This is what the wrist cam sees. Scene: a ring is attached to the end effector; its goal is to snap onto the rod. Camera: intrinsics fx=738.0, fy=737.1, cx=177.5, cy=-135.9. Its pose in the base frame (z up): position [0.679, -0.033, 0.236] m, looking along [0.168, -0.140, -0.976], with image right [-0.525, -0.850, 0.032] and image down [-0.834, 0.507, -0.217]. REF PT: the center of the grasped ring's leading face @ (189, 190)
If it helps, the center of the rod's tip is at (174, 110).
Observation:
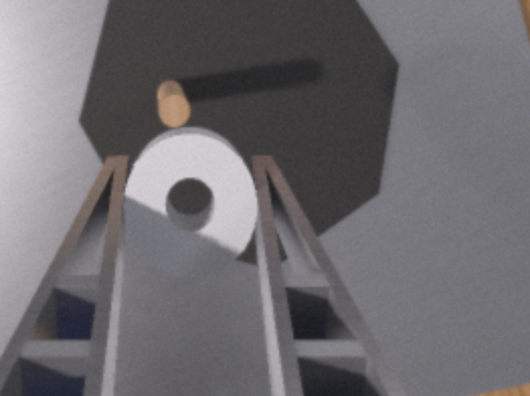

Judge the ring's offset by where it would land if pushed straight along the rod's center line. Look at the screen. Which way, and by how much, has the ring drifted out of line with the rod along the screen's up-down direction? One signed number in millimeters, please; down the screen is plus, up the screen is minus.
+11 mm

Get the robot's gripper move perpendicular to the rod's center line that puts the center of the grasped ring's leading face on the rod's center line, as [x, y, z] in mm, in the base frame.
[10.1, -3.9, 0.0]

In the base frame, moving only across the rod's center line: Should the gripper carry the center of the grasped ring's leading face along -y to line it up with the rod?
yes

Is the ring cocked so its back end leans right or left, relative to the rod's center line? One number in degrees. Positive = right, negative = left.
-2

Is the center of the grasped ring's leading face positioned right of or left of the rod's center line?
right

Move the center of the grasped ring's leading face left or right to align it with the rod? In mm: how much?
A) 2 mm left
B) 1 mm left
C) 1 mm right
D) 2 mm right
A

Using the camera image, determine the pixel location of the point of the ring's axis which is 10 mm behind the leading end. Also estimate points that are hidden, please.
(190, 200)

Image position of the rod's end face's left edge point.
(159, 110)

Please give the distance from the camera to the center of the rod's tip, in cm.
19.3 cm

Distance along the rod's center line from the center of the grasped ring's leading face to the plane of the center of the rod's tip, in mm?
Can't tell exactly from nearly end-on: probably 29 to 49 mm. A look from the side would help.

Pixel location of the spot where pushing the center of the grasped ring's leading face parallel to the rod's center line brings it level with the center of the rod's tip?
(182, 156)

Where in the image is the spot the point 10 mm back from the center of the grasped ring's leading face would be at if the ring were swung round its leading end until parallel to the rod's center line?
(192, 202)

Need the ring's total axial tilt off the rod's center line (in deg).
3°
